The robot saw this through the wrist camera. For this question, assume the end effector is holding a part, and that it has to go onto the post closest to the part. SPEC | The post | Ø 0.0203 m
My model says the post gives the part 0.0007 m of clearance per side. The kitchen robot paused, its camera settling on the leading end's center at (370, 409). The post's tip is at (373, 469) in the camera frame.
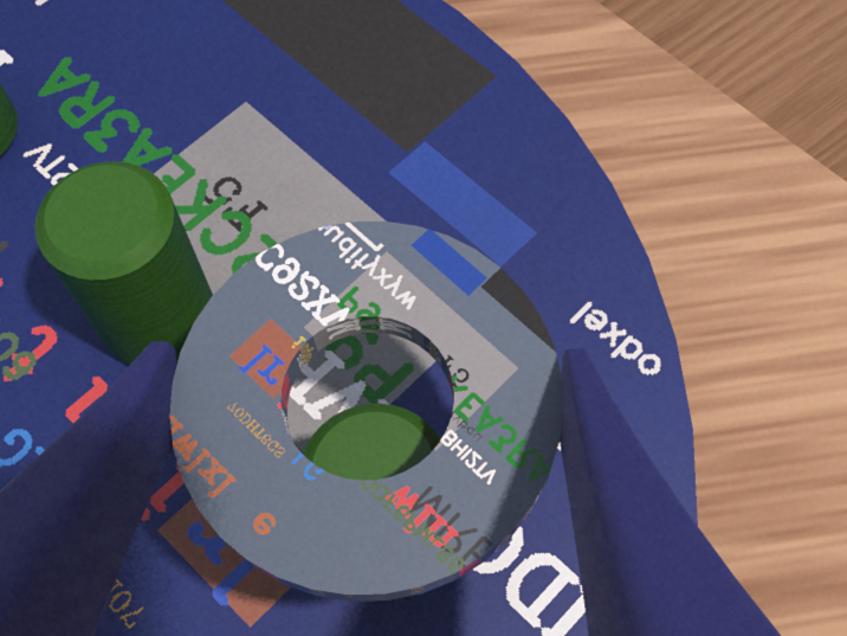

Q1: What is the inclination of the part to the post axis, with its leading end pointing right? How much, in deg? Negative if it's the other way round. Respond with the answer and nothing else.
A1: 1
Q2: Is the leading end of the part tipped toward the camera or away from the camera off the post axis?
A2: Away
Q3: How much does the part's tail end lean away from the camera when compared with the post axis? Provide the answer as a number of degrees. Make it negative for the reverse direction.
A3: -3
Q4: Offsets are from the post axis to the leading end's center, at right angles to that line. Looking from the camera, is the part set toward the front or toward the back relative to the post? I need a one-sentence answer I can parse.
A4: It is set toward the back.
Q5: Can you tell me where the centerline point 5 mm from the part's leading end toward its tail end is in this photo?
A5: (368, 397)
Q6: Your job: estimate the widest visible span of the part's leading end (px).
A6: 379 px
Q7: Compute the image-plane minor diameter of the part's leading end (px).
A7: 357 px
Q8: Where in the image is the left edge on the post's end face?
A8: (312, 481)
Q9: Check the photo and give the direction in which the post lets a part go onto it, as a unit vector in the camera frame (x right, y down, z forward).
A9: [-0.02, 0.41, 0.91]
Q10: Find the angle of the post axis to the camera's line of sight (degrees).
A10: 18°
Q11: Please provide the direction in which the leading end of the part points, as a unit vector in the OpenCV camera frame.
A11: [-0.02, 0.36, 0.93]
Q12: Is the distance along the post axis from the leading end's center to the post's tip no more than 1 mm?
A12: No
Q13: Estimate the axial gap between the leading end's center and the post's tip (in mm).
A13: 4.6 mm
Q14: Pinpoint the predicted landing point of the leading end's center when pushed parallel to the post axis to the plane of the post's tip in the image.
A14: (372, 422)
